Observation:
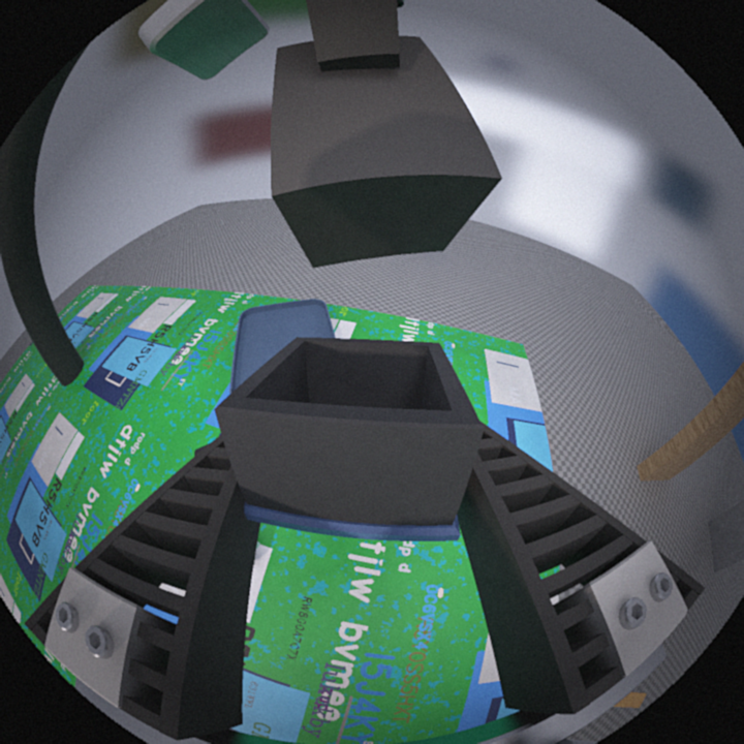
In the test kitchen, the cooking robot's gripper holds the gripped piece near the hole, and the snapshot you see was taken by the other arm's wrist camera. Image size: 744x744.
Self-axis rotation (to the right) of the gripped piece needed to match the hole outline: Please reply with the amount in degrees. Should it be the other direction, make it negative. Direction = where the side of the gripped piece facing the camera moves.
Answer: -8
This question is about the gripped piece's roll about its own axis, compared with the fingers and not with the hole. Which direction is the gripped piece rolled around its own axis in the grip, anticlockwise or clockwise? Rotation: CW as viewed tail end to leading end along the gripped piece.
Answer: Anticlockwise
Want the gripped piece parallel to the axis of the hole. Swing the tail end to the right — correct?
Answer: Yes
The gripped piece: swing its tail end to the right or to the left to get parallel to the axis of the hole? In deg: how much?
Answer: Right, 10 degrees
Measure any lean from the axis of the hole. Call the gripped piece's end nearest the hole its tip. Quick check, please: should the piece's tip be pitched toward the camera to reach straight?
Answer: No
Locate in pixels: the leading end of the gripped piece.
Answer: [385, 227]
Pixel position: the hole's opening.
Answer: [356, 365]
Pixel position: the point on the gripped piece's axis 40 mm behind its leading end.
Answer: [353, 92]
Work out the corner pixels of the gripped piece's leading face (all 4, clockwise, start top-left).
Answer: [271, 196], [502, 178], [443, 251], [313, 268]
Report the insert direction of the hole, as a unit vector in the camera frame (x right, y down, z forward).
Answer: [-0.02, 0.92, 0.39]
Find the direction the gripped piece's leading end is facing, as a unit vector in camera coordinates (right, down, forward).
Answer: [0.16, 0.98, 0.07]
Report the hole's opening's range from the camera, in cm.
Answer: 5.0 cm
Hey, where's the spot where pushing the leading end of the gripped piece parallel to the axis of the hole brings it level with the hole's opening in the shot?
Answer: [381, 365]
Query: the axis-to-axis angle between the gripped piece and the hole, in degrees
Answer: 21 degrees
